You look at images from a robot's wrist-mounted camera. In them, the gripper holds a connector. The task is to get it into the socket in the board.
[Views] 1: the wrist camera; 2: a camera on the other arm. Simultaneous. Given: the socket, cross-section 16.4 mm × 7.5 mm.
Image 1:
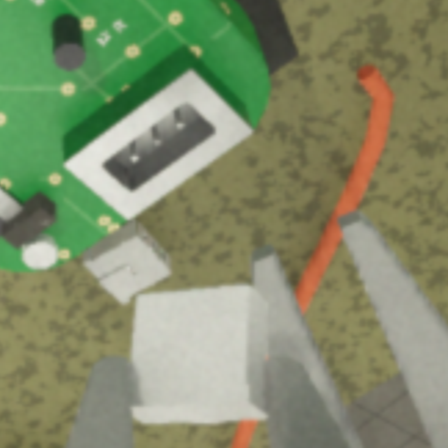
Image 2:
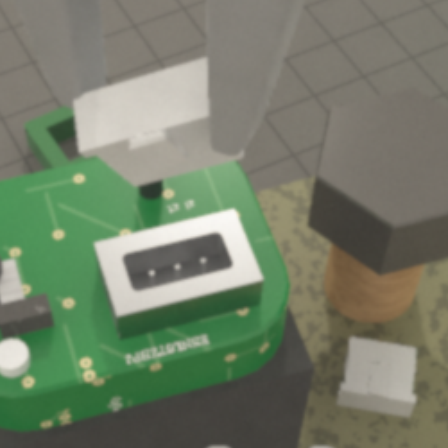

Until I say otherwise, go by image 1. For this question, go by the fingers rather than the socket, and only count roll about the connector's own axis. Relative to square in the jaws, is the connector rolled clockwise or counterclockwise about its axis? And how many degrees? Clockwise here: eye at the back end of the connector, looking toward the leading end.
Counterclockwise, 30°
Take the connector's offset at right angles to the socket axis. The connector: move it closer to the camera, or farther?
Closer
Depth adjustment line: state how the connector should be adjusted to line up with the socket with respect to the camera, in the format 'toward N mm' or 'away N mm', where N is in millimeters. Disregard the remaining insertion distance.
toward 2.8 mm
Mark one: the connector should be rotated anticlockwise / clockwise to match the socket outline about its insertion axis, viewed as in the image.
anticlockwise
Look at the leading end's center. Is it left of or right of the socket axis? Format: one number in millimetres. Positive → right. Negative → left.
1.9
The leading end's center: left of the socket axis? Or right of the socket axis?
Right
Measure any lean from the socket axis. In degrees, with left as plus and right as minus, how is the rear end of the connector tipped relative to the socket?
+14°
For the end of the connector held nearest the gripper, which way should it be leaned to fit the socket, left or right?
right
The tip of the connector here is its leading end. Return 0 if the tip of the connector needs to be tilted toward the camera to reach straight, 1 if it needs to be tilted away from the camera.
1
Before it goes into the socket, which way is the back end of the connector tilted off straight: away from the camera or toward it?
The back end is tilted 25° away from the camera.
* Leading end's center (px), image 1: [201, 297]
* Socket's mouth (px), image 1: [158, 148]
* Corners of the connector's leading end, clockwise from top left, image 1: [135, 293], [249, 282], [269, 301], [158, 311]
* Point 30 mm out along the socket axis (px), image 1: [185, 289]
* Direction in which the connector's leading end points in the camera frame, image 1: [0.11, -0.91, 0.39]
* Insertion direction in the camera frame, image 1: [-0.06, -0.64, 0.76]
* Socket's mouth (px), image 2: [177, 261]
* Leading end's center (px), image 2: [184, 149]
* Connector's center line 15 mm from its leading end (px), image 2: [142, 105]
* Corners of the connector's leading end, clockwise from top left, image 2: [127, 141], [238, 110], [245, 158], [132, 187]
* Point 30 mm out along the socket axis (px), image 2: [176, 126]
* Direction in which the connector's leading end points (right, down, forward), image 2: [0.35, 0.17, 0.92]
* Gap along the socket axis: 29.1 mm
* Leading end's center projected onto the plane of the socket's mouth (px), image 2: [184, 277]
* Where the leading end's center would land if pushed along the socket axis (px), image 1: [173, 161]
